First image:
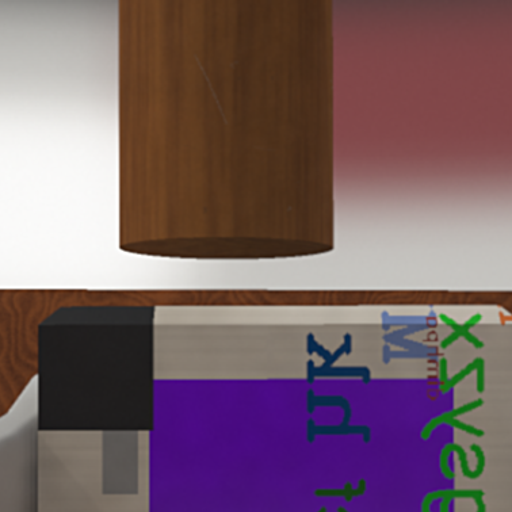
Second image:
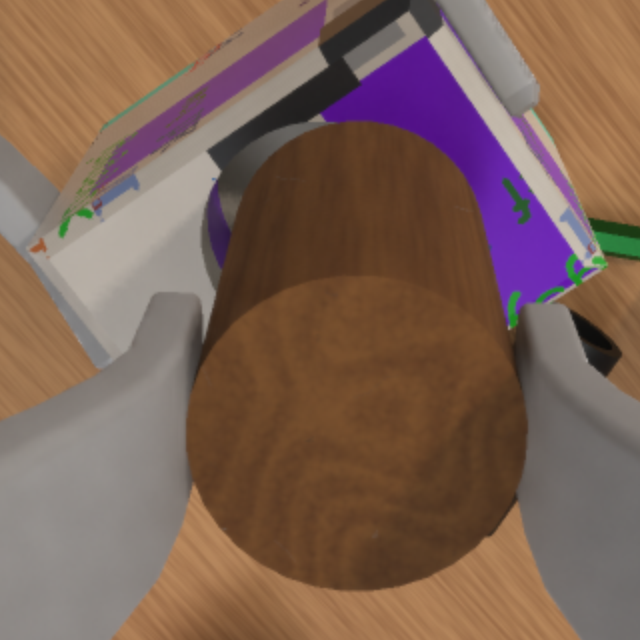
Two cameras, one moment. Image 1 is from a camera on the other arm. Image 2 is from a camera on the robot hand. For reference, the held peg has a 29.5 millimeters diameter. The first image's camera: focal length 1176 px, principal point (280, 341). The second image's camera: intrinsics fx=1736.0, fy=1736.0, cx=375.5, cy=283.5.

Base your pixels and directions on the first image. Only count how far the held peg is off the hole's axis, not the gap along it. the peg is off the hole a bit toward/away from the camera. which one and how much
away, 0.9 mm
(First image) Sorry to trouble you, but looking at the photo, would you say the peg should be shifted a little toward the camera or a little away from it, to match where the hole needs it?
toward
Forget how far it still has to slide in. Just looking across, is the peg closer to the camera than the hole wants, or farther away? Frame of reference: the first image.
farther away
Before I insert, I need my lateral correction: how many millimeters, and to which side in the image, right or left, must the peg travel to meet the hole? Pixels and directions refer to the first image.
5.0 mm, right
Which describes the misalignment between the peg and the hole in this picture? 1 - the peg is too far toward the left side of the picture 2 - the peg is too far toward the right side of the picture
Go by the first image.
1
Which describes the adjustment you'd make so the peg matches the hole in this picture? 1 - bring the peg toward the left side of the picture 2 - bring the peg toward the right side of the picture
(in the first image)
2
